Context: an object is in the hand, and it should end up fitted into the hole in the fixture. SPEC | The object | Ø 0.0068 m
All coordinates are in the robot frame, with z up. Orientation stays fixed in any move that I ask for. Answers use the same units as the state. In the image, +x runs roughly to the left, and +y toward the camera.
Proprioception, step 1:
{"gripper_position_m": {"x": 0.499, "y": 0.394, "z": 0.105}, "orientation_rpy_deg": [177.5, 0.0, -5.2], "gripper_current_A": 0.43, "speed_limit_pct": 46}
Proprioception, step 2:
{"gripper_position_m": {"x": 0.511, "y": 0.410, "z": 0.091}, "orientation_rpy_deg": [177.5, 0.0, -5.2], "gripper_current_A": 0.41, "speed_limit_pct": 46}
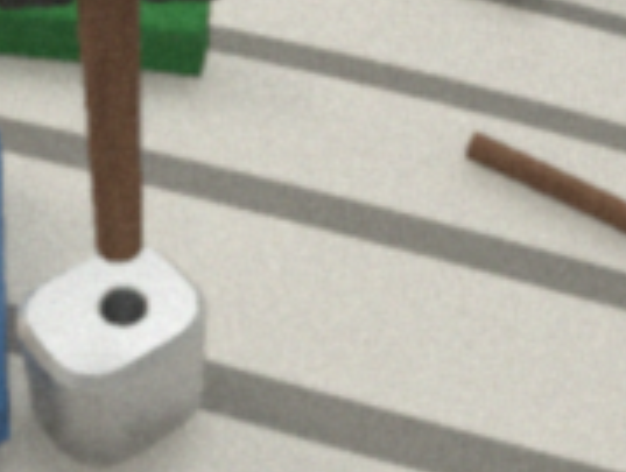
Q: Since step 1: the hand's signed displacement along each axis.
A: {"x": 0.012, "y": 0.016, "z": -0.014}
